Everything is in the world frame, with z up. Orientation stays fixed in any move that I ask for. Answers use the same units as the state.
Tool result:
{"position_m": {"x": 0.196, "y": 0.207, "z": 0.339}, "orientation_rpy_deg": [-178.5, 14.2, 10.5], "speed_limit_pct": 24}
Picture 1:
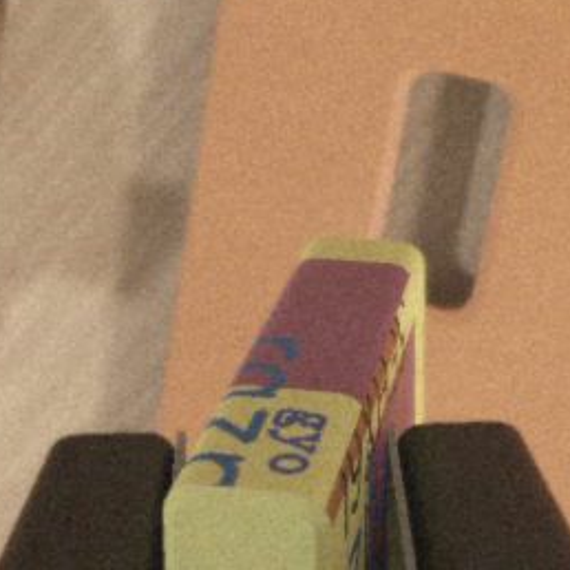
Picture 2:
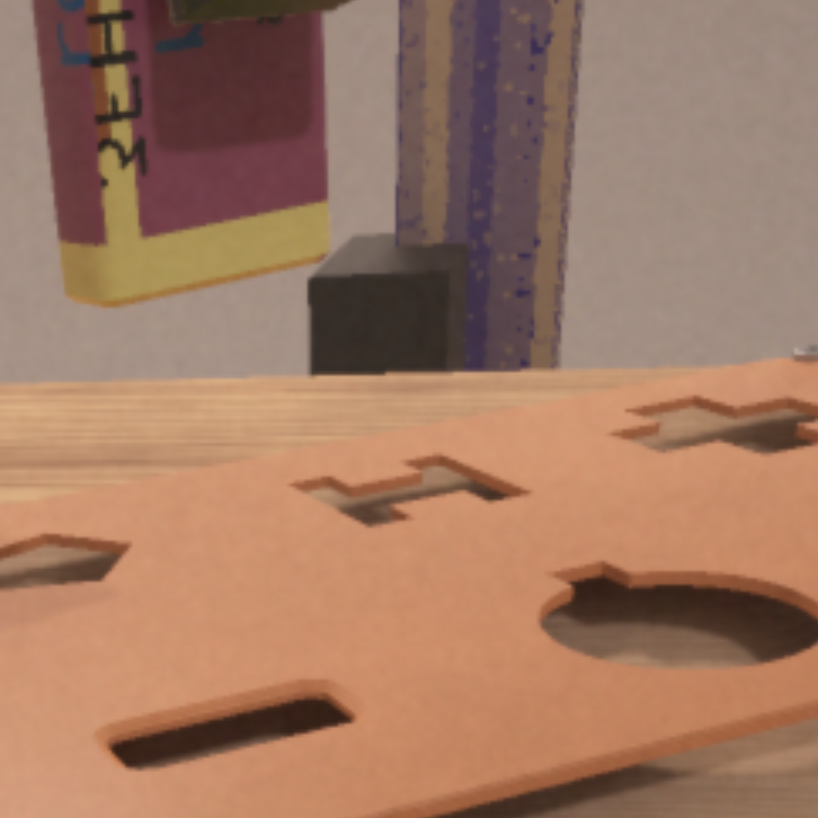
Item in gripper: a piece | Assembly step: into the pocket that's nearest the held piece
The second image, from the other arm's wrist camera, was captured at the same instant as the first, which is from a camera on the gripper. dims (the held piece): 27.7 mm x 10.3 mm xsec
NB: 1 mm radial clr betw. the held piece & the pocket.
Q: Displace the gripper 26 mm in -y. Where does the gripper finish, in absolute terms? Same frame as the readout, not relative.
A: {"x": 0.196, "y": 0.181, "z": 0.339}
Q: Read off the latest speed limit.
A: 24%
